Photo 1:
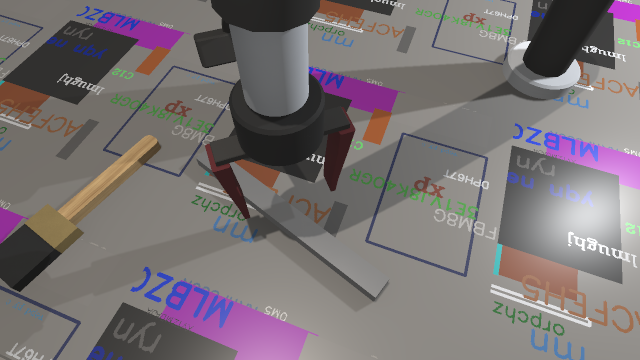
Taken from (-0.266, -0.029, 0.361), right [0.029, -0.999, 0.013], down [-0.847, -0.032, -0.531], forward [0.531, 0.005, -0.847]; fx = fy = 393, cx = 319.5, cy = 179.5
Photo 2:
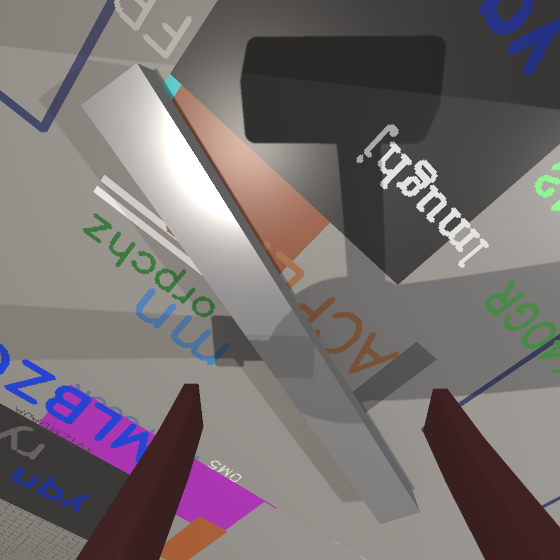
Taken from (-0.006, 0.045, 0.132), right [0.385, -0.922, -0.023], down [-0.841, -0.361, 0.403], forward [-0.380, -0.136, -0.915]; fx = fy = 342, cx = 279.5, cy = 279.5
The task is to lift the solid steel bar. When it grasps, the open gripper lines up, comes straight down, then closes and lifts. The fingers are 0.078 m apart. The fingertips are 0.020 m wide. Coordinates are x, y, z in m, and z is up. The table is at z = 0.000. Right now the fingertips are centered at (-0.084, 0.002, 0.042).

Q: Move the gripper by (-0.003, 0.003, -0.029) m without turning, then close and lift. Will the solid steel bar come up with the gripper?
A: No

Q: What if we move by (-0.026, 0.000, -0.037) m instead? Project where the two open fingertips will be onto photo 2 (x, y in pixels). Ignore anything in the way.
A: (203, 386) and (368, 389)

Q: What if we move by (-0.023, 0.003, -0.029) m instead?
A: (195, 393) and (369, 396)

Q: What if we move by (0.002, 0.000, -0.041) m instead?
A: (223, 336) and (395, 339)

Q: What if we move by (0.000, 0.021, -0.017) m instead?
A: (160, 357) and (364, 361)
